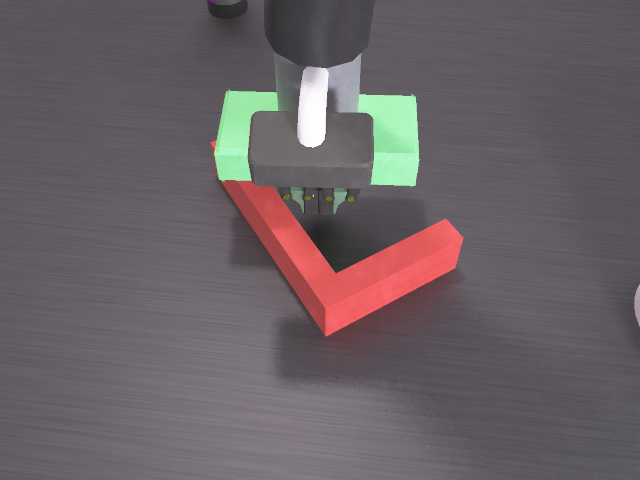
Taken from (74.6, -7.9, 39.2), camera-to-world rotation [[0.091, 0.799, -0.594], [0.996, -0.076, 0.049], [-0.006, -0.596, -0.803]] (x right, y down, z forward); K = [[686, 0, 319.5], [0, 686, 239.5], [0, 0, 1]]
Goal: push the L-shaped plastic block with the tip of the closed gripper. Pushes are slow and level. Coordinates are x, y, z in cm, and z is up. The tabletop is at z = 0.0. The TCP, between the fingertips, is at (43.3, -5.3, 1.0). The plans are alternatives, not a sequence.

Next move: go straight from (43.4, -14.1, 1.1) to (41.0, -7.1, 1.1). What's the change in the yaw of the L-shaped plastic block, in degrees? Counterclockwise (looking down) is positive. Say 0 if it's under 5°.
-35

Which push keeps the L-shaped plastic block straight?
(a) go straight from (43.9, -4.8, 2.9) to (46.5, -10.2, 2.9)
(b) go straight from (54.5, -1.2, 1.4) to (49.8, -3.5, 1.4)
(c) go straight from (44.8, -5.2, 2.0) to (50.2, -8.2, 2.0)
(b)
